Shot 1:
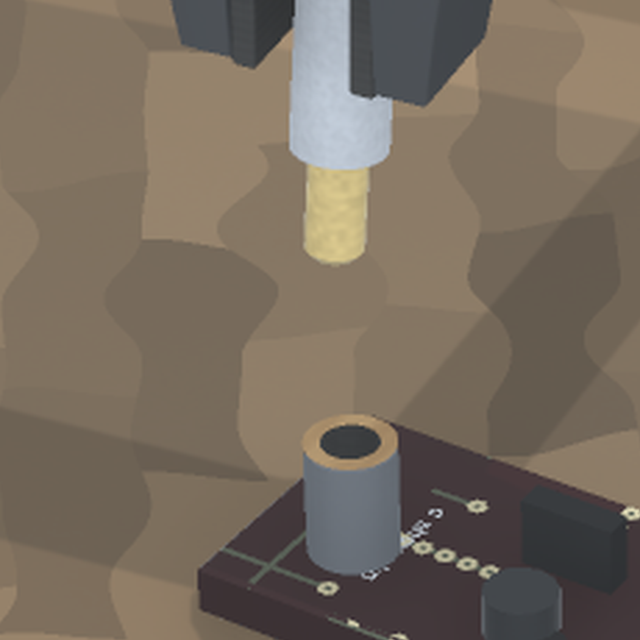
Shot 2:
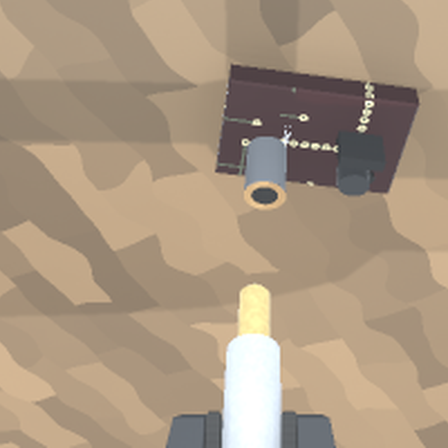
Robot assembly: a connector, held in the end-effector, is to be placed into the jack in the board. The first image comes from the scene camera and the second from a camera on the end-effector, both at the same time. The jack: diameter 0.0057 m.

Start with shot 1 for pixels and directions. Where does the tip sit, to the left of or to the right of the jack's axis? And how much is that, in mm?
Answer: Left, 1 mm
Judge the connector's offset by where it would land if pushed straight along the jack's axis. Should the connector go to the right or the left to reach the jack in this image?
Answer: The right
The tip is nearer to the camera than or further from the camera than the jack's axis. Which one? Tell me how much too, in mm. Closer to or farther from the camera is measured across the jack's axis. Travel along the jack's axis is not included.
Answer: 0 mm
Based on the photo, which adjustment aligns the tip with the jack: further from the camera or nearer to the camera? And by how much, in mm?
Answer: 0 mm
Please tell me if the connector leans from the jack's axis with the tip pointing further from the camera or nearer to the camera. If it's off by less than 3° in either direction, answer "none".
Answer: Nearer
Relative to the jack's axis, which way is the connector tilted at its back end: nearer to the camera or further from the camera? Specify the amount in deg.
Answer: Further, 4°
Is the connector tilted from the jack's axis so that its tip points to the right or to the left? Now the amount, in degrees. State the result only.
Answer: Left, 4°
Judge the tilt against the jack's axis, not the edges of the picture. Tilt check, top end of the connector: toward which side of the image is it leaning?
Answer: Right
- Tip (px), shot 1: (334, 255)
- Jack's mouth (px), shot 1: (350, 442)
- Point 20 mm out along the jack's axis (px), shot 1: (344, 260)
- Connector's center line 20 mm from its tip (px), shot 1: (343, 55)
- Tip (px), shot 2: (254, 291)
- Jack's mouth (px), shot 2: (264, 195)
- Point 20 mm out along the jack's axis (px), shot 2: (260, 289)
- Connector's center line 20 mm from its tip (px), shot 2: (252, 409)
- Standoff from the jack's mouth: 20 mm
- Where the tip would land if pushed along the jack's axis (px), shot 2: (260, 195)
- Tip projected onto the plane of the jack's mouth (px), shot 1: (340, 439)
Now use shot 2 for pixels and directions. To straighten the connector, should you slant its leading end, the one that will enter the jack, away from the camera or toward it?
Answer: toward
